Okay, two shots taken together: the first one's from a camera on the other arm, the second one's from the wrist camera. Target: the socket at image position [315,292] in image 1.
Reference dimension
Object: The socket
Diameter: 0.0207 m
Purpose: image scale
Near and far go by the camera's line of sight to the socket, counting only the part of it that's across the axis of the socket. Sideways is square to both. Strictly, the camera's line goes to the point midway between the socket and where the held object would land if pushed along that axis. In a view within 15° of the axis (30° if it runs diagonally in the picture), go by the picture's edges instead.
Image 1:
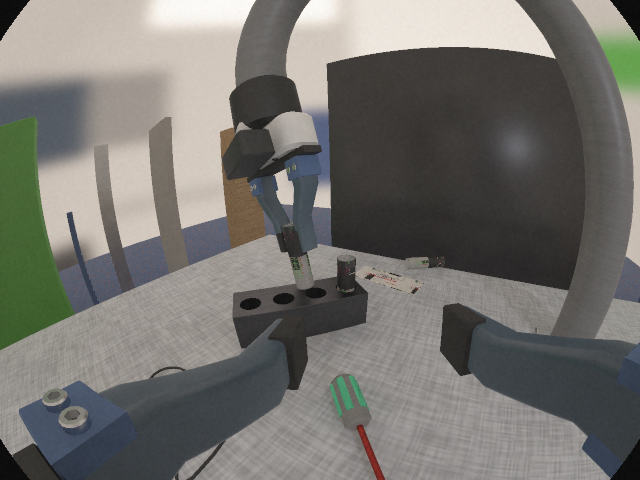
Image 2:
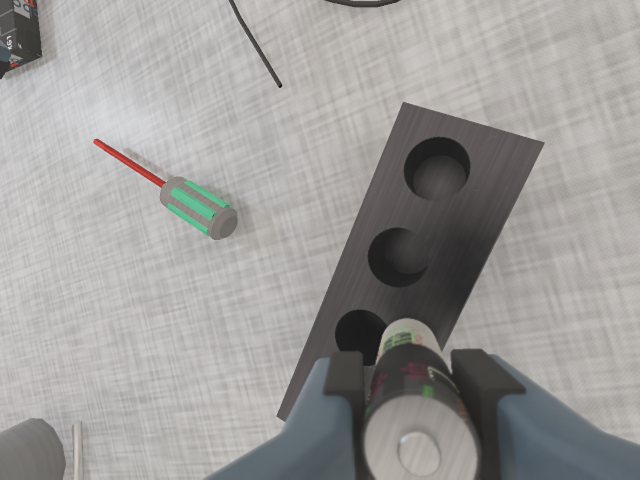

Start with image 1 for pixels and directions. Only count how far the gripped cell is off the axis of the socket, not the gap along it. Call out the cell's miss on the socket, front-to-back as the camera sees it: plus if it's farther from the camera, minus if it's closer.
+13.3 mm

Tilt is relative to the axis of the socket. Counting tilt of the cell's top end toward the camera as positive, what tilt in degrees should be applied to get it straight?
2°

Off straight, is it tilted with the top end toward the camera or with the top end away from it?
Top away

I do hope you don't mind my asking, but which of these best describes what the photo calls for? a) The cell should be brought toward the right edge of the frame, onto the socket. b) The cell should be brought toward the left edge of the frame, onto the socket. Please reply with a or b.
a

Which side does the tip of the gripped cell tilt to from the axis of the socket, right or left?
Right

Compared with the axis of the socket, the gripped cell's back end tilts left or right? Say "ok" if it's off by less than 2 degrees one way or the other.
Left
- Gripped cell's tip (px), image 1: (305, 285)
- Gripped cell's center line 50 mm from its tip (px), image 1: (294, 239)
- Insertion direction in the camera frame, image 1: [0.03, 0.95, 0.32]
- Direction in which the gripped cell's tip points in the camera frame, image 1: [0.19, 0.94, 0.28]
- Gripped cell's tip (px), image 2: (408, 345)
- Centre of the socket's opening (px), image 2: (362, 337)
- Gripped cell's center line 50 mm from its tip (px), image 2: (414, 408)
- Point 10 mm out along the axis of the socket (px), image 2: (354, 347)
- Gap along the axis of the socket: 1.5 mm
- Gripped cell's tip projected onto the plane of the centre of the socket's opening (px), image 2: (409, 344)
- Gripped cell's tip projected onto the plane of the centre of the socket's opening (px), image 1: (305, 286)
